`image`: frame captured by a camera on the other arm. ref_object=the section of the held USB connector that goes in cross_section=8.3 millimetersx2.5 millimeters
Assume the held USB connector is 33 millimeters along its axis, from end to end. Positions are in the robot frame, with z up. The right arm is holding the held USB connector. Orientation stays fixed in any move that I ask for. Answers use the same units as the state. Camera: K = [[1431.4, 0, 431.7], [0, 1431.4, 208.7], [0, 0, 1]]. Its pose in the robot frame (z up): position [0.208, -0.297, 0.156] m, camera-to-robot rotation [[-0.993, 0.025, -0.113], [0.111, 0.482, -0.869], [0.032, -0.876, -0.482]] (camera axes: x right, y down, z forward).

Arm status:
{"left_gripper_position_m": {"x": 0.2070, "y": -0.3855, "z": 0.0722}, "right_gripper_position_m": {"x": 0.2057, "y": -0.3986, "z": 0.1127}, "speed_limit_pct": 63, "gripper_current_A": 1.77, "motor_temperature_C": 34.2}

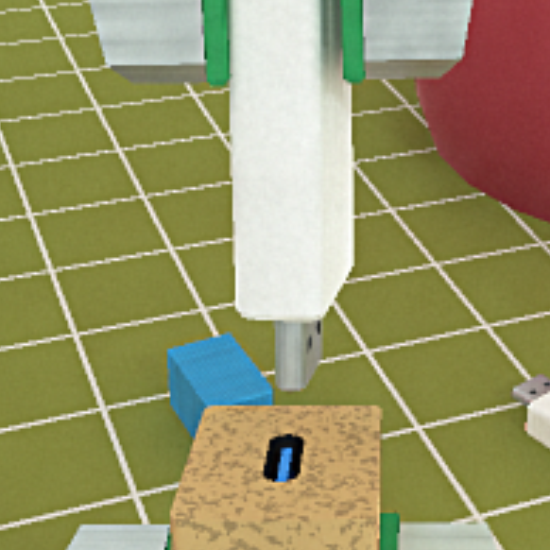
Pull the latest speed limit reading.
63%
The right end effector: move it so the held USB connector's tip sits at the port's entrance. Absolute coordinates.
{"x": 0.2071, "y": -0.3919, "z": 0.1096}
